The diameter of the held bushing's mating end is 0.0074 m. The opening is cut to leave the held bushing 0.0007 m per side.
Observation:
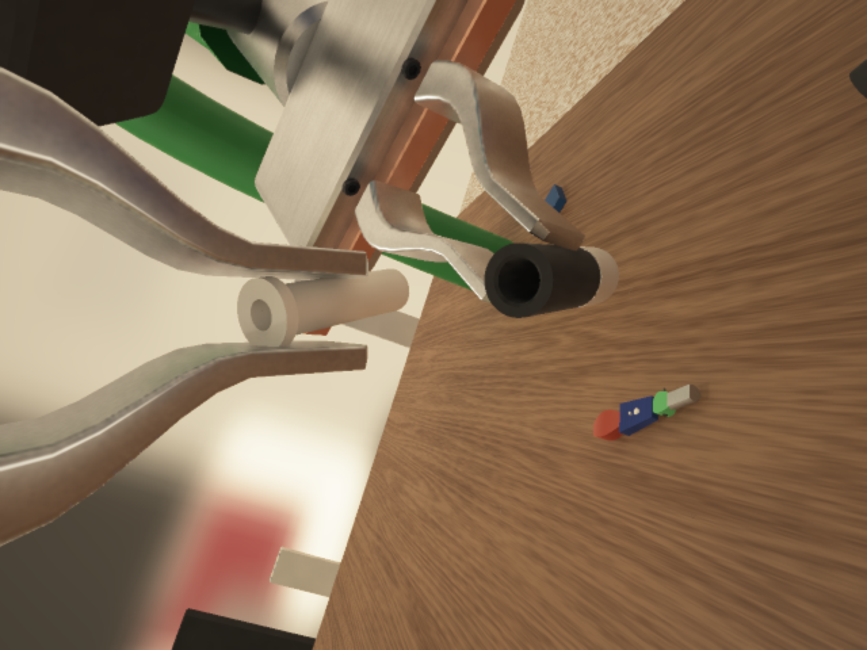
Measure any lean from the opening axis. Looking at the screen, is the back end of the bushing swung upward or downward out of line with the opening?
downward
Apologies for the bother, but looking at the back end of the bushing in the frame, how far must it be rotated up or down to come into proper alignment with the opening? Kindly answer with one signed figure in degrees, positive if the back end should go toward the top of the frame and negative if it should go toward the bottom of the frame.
+4°
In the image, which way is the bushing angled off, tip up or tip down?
Tip up
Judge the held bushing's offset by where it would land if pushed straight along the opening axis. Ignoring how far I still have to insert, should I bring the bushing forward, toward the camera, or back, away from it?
I should bring it forward.
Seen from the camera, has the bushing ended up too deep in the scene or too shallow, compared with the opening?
Too deep
